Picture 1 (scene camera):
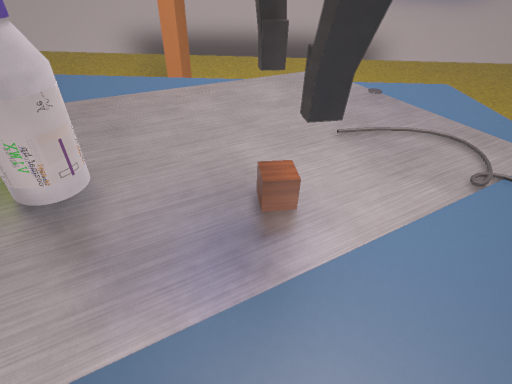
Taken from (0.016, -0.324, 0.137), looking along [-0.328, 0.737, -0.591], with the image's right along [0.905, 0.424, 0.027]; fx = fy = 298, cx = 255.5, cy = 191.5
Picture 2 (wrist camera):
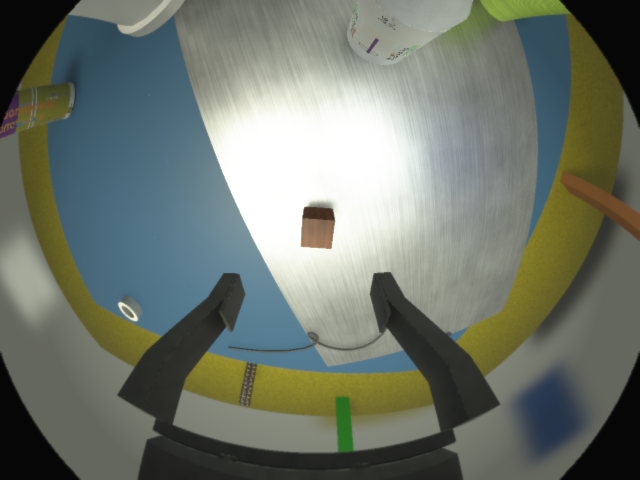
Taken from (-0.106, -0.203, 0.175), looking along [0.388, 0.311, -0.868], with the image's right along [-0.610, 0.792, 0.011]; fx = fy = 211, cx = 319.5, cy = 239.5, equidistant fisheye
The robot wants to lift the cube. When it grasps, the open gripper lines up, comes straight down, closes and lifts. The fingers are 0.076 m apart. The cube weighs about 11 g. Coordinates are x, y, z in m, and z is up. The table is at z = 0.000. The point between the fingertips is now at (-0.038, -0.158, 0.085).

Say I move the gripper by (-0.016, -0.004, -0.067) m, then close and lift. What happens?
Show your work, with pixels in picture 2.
Open fingertips: (271, 215) and (363, 214)
Their height above the table: 0.018 m
Way in: clear.
The fingers overlap it by 0.008 m from their tips.
Width at the pads: 0.026 m
Once gripped, the pads press on it head-on.
Weight: about 11 g
Center of mass: (317, 227), 0.011 m horizontally from the middle of where it's gripped
The pads can hold that.
Answer: It's held firmly, and lifts cleanly.

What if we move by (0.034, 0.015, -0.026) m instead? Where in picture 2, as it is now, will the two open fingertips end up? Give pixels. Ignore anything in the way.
(251, 296) and (347, 297)

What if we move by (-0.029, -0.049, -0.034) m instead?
(215, 184) and (334, 178)

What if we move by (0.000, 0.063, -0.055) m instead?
(323, 276) and (403, 273)

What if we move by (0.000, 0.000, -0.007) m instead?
(245, 277) and (369, 276)

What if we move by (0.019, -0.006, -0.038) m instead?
(239, 261) and (337, 261)

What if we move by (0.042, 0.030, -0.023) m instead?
(262, 312) and (354, 312)

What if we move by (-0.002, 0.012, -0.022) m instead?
(268, 269) and (379, 268)

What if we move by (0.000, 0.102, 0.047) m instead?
(373, 396) and (466, 374)
